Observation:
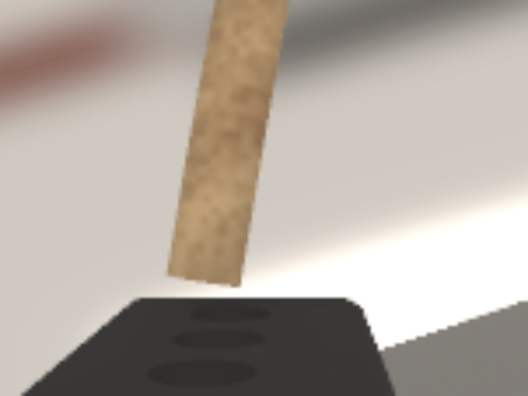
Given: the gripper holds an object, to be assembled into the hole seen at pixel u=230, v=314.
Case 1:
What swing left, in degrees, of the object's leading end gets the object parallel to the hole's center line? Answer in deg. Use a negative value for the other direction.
-10.1
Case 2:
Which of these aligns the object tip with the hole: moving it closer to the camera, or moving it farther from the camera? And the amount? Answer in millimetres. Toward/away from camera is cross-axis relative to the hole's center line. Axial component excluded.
Hard to tell from this view: somewhere between 11 mm closer and 1 mm farther. A closer look or another angle would help.
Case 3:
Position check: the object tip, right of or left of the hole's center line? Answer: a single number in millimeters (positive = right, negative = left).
-4
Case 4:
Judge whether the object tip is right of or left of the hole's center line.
Left
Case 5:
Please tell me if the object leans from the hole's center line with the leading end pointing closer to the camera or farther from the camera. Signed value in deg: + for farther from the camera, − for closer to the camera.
-5.7
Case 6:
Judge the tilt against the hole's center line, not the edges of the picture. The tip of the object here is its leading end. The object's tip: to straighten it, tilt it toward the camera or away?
Away, by 5.7°.
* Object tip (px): (203, 280)
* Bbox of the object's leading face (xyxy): [166, 274, 240, 287]
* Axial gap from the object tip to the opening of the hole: 4 mm
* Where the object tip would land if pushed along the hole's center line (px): (203, 307)
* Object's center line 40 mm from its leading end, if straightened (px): (202, 28)
